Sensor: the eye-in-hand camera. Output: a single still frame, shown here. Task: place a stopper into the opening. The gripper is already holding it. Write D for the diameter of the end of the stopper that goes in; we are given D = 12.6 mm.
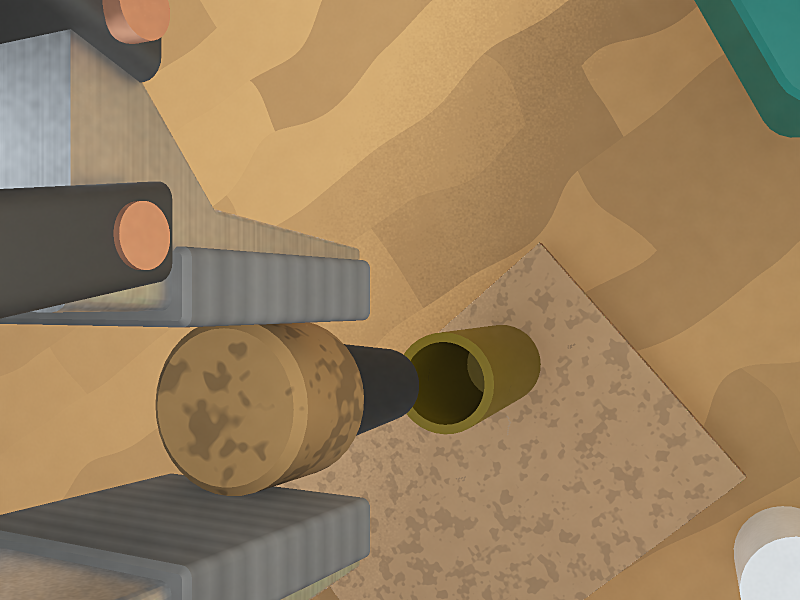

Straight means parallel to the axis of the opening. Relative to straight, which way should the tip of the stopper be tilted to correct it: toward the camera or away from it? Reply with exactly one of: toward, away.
away
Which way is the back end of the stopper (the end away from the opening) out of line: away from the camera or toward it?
Away from the camera
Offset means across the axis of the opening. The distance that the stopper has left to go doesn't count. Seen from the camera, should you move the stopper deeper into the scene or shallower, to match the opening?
Shallower
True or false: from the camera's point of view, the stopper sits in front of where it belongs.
False
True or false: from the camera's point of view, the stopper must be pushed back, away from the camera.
False
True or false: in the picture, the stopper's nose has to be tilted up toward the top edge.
True
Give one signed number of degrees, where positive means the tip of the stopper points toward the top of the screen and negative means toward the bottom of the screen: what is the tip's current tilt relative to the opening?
-3
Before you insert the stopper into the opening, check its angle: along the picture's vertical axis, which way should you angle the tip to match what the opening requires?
Up
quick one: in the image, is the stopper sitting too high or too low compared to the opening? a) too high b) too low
a
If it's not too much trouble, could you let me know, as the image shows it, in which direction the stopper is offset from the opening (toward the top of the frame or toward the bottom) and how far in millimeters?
Toward the top of the frame, 2 mm
